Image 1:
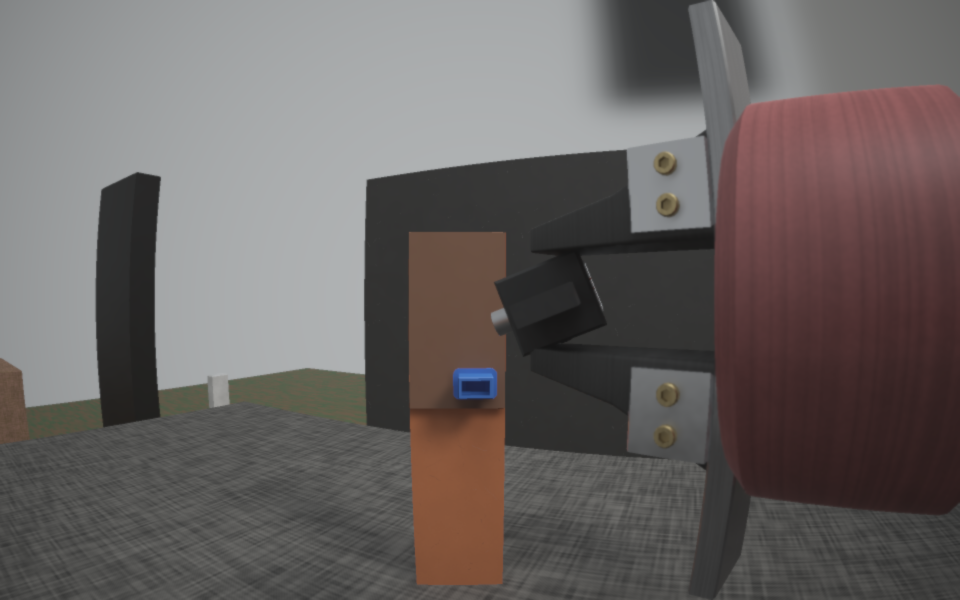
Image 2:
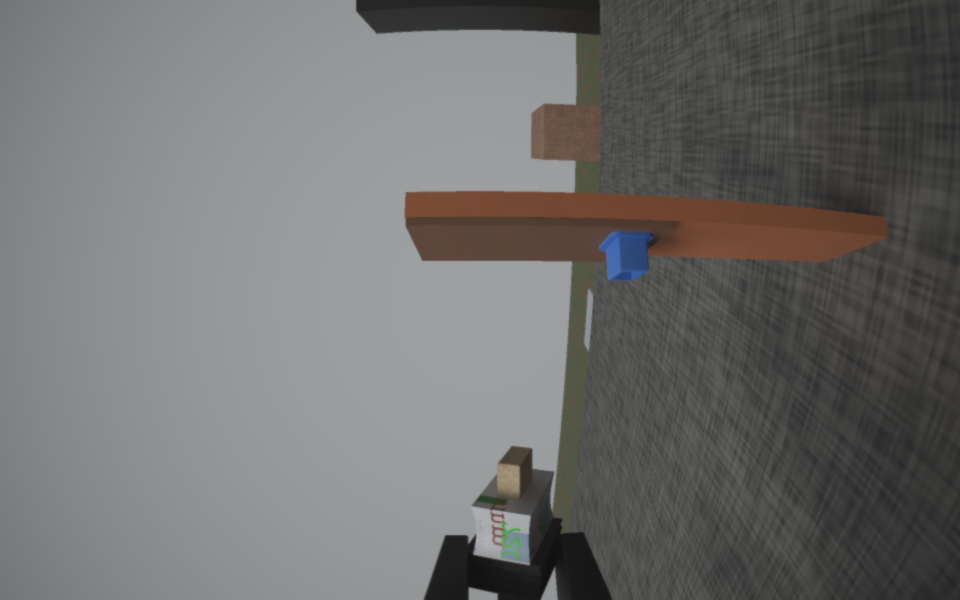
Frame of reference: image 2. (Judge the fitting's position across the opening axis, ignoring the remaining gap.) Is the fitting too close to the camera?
Yes.
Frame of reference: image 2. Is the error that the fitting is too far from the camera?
No
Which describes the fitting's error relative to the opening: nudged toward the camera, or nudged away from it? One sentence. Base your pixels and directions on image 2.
It's nudged toward the camera.
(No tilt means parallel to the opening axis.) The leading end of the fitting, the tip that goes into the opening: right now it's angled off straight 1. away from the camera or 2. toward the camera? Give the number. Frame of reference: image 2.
2
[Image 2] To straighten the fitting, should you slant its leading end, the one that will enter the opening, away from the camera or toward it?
away
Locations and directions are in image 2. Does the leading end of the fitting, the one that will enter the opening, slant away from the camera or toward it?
toward
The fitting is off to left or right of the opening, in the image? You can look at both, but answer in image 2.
Left
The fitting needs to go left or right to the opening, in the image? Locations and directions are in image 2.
Right
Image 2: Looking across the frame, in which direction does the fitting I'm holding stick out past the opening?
To the left.
